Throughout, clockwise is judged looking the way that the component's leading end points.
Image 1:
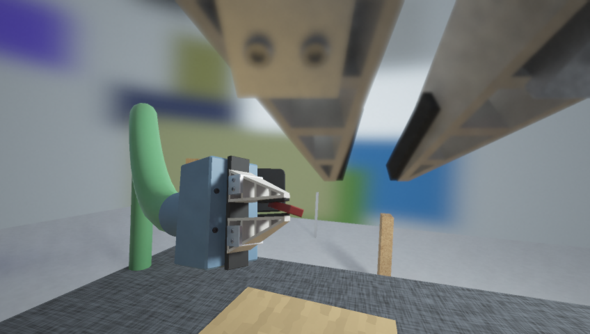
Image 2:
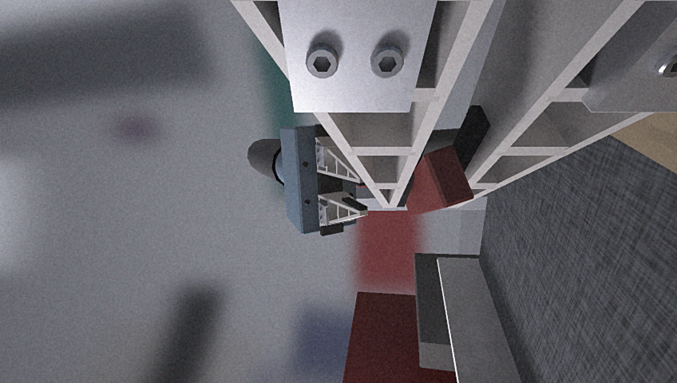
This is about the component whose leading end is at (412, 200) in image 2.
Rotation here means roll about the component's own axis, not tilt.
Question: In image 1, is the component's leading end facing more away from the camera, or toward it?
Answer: toward

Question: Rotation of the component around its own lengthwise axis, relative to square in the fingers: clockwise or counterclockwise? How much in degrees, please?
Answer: counterclockwise, 18°

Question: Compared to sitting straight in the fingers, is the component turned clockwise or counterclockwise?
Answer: counterclockwise
